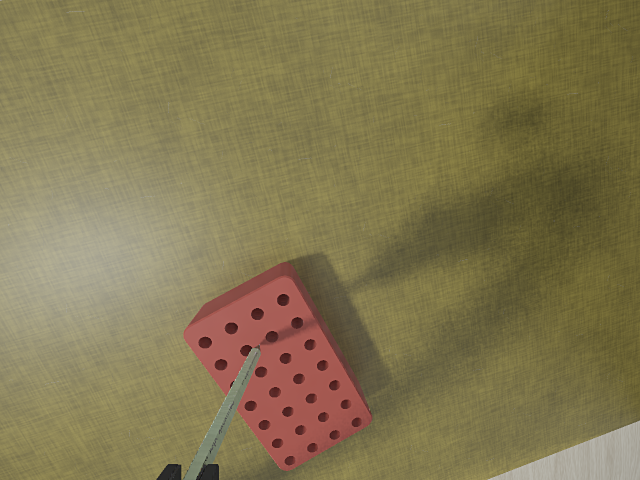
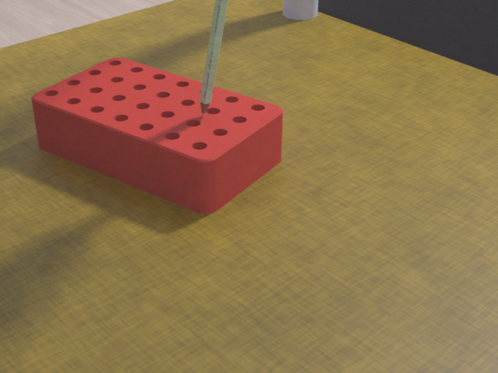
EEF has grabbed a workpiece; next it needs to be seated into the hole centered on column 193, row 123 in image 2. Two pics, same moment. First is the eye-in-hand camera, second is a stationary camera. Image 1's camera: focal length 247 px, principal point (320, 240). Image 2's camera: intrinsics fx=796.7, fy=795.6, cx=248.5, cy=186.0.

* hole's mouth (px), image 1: (272, 336)
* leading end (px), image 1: (259, 344)
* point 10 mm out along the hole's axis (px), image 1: (271, 342)
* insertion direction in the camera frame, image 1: [-0.14, -0.17, 0.98]
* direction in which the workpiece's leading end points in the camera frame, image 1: [0.02, -0.11, 0.99]
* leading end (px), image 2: (202, 116)
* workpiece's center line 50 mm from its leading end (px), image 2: (211, 61)
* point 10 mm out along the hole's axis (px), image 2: (193, 112)
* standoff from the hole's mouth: 0.2 mm
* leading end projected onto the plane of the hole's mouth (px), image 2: (202, 116)
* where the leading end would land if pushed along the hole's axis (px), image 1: (259, 344)
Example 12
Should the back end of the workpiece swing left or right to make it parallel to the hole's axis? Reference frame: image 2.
left
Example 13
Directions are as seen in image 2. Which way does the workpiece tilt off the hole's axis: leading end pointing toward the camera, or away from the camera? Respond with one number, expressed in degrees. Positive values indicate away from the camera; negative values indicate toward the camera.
-0.3
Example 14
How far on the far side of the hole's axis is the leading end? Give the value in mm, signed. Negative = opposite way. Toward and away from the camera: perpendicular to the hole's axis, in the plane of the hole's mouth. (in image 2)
+11.5
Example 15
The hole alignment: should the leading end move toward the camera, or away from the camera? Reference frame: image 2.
toward
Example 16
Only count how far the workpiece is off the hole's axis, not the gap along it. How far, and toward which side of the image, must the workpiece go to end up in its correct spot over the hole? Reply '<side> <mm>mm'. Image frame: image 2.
left 8.1mm
